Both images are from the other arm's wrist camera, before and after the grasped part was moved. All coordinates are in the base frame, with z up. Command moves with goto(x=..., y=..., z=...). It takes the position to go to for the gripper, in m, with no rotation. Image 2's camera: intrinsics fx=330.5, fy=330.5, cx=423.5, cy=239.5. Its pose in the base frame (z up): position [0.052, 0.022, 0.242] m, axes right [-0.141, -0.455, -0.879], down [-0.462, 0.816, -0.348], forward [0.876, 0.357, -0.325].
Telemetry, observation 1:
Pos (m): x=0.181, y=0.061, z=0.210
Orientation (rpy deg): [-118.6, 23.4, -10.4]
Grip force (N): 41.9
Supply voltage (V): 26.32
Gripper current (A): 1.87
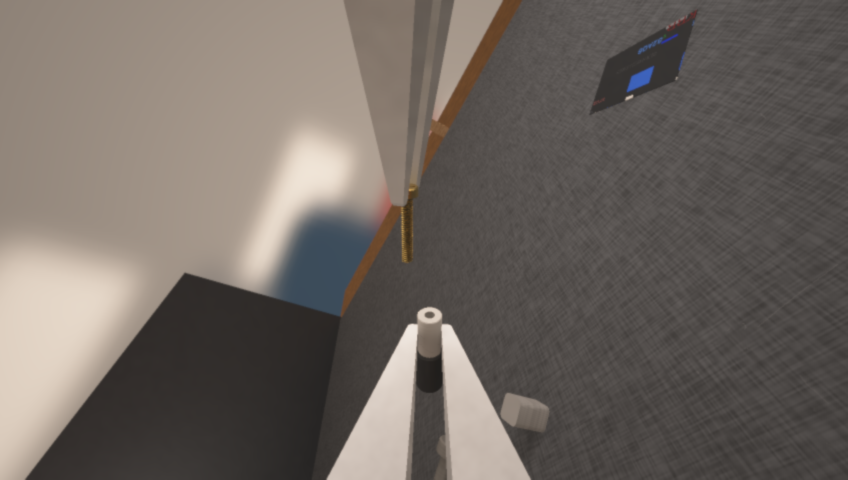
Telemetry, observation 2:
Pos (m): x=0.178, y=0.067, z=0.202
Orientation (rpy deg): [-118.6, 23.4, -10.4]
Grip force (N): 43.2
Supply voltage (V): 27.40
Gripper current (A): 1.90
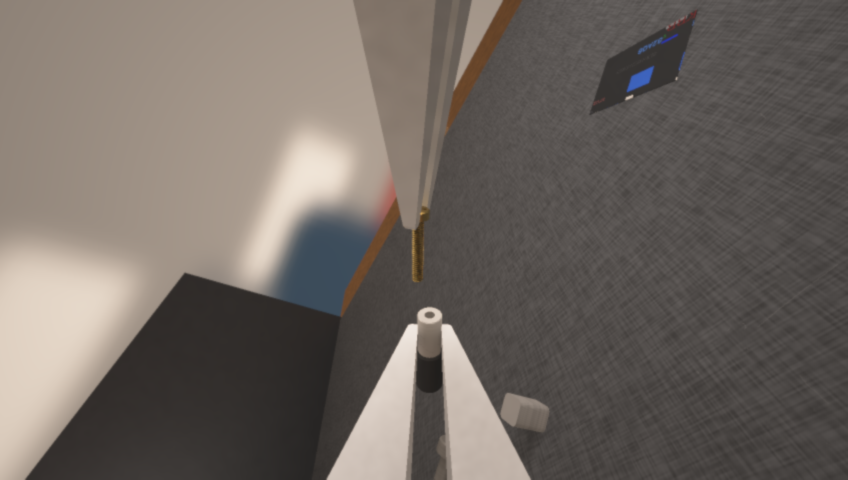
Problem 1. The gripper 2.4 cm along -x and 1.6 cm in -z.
goto(x=0.154, y=0.067, z=0.186)

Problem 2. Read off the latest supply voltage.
27.40 V

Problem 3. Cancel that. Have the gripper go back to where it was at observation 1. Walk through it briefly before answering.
Now at x=0.178, y=0.067, z=0.202
Move by x=0.003, y=-0.006, z=0.008
x: 0.178 + 0.003 = 0.181
y: 0.067 - 0.006 = 0.061
z: 0.202 + 0.008 = 0.210
Final answer: goto(x=0.181, y=0.061, z=0.210)
